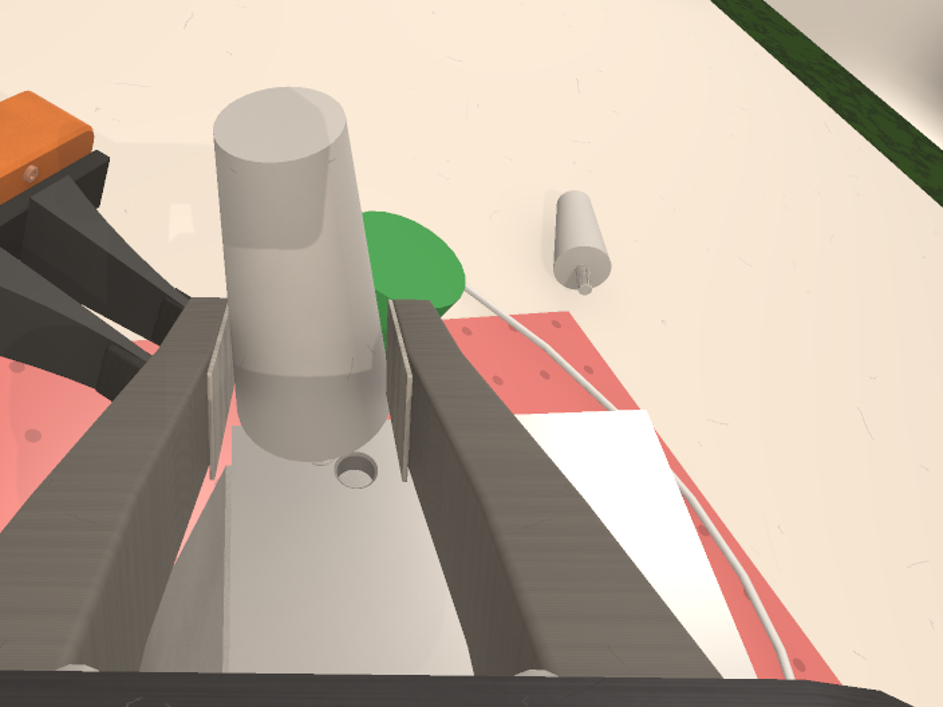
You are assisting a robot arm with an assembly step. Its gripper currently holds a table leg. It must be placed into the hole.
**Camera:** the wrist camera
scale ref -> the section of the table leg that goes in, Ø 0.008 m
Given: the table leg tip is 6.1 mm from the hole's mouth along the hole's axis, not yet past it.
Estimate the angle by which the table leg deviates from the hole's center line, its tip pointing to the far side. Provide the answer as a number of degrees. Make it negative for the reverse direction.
0.6

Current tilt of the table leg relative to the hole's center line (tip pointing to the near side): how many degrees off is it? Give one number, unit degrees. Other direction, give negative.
-0.6

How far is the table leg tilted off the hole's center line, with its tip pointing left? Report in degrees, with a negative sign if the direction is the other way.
-5.1

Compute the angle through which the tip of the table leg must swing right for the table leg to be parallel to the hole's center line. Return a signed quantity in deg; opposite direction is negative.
-5.1

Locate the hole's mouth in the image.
(356, 469)

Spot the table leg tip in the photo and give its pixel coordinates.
(320, 452)

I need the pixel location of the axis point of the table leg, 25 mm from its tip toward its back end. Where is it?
(312, 382)

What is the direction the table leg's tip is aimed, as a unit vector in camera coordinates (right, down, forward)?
[0.08, 0.71, 0.70]

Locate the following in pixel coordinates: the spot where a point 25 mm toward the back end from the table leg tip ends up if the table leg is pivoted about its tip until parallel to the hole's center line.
(322, 382)

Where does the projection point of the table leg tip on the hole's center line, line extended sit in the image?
(357, 454)

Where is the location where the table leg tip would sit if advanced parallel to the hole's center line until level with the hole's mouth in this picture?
(320, 467)
